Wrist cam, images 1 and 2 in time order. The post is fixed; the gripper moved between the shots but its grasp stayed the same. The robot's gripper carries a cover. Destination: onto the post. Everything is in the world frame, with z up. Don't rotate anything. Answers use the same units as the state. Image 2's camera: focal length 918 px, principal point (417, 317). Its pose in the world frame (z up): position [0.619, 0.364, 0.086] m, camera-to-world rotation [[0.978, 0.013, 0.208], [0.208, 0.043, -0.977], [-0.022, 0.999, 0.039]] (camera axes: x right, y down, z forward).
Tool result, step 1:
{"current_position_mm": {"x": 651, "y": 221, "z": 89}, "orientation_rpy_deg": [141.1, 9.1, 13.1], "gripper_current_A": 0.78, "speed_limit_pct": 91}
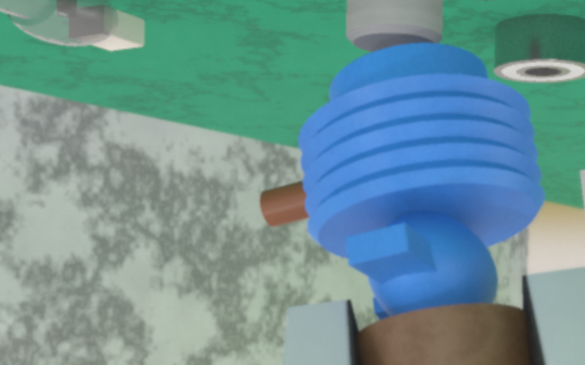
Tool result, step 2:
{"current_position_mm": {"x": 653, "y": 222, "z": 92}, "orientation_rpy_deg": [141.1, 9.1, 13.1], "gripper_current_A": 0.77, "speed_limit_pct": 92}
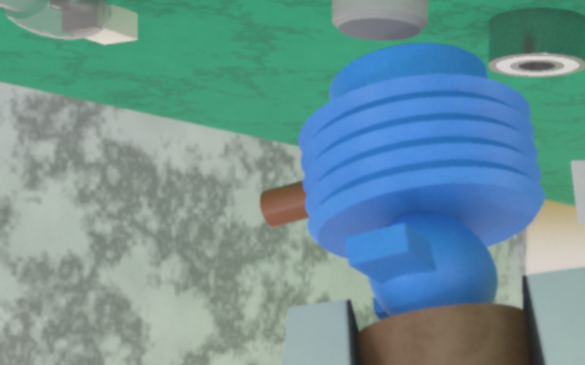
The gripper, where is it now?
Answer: {"x": 653, "y": 222, "z": 92}
